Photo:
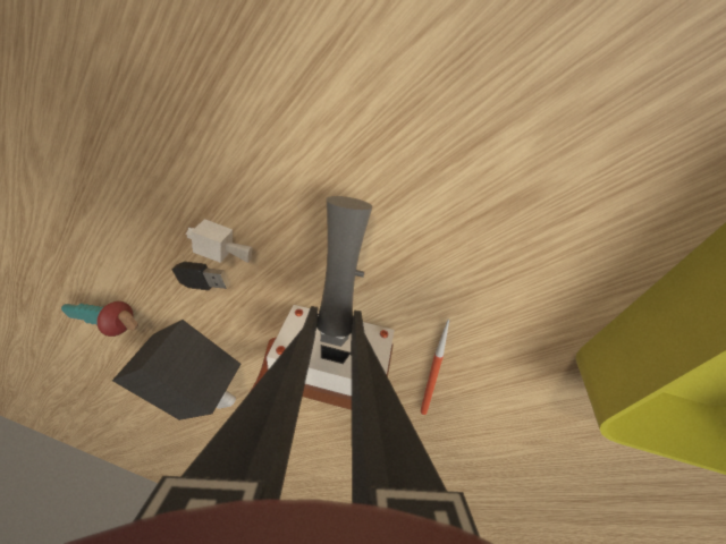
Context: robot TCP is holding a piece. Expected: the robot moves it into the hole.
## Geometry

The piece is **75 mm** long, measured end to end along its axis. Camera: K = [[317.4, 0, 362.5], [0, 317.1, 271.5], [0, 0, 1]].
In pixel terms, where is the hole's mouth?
(333, 354)
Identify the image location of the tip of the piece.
(332, 340)
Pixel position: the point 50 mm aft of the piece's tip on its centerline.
(342, 257)
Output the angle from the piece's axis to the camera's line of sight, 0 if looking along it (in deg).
46°
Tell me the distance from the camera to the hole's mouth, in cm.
18.0 cm
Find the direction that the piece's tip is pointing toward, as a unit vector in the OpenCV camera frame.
[-0.14, 0.84, 0.52]
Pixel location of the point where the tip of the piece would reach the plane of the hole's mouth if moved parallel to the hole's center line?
(331, 353)
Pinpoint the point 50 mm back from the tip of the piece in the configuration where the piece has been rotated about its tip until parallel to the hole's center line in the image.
(339, 269)
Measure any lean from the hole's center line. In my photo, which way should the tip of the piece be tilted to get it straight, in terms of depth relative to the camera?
Away from the camera
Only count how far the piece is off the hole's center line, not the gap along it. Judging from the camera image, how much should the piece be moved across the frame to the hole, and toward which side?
1.6 mm toward the right
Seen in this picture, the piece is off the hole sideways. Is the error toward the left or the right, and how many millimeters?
Toward the left, 1.6 mm
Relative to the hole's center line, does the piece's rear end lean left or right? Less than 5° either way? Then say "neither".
neither
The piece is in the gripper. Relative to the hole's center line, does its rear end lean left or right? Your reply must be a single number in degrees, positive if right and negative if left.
+1
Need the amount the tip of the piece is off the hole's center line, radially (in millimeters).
1.7 mm
